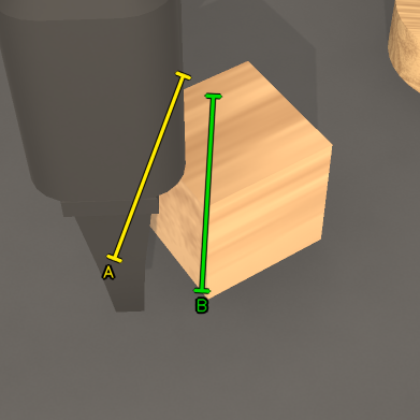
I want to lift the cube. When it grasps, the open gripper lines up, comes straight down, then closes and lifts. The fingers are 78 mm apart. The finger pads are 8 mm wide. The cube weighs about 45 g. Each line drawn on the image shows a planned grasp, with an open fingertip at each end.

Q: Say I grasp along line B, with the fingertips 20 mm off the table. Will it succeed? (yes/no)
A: yes
